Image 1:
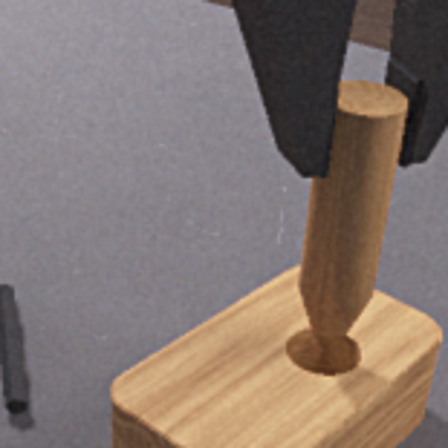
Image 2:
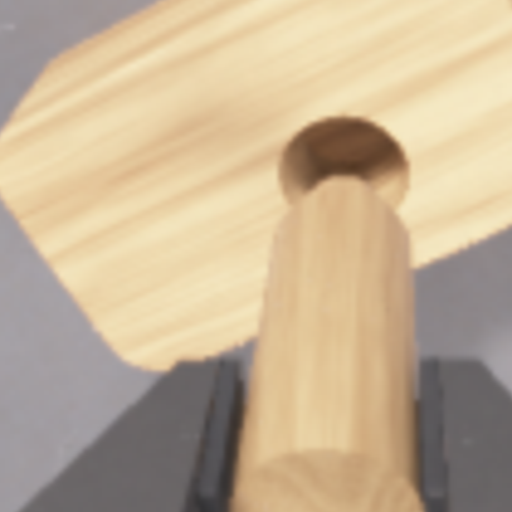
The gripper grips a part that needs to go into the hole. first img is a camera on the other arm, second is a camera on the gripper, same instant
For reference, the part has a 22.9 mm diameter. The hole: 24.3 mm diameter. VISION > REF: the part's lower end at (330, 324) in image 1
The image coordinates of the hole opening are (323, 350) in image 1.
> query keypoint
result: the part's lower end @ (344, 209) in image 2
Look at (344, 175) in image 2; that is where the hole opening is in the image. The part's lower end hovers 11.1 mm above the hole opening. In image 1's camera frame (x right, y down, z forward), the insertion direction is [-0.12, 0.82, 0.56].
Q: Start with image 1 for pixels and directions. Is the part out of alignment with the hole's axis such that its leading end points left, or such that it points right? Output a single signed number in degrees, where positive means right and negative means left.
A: 0

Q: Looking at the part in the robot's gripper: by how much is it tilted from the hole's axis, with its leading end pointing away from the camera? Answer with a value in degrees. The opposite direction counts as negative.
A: 0
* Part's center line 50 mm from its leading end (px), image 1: (352, 182)
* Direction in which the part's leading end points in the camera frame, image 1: [-0.12, 0.82, 0.56]
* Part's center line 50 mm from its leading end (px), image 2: (333, 387)
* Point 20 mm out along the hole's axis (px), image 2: (340, 231)
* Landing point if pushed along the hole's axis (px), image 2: (346, 179)
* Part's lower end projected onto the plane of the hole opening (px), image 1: (325, 352)
